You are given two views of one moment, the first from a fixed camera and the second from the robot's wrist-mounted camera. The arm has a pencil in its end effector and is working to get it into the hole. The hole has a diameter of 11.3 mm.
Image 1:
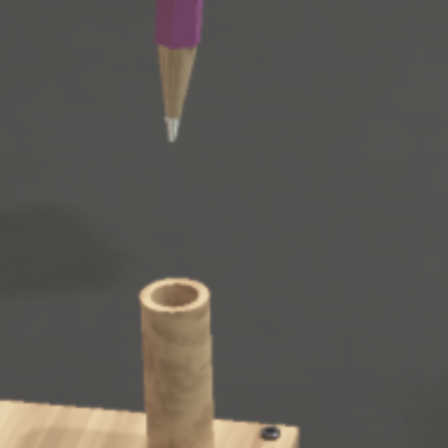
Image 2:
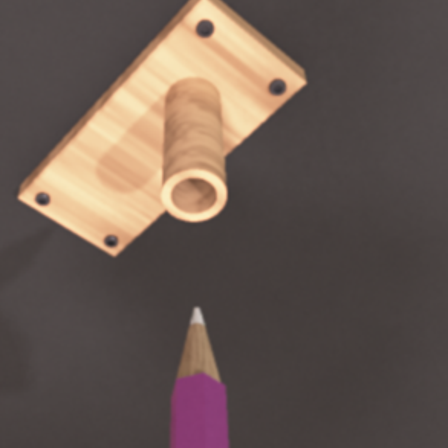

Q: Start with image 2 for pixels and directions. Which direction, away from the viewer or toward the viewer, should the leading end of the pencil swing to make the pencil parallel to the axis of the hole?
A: Toward
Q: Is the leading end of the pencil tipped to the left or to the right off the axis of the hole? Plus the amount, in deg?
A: 0°
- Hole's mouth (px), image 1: (174, 295)
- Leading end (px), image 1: (171, 140)
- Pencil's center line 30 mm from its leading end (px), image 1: (179, 12)
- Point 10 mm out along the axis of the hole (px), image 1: (173, 255)
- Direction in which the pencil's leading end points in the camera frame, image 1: [-0.06, 0.97, 0.25]
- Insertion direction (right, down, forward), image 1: [0.03, 0.95, 0.30]
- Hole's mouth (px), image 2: (193, 196)
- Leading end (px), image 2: (196, 309)
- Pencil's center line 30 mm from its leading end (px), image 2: (198, 419)
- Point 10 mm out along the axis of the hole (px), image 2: (194, 223)
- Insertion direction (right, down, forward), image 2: [0.02, -0.70, 0.71]
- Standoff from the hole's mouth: 38 mm
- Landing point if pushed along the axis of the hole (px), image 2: (195, 193)
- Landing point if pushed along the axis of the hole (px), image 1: (178, 295)
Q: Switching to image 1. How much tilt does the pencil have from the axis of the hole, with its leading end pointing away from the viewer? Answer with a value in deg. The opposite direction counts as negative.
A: -3
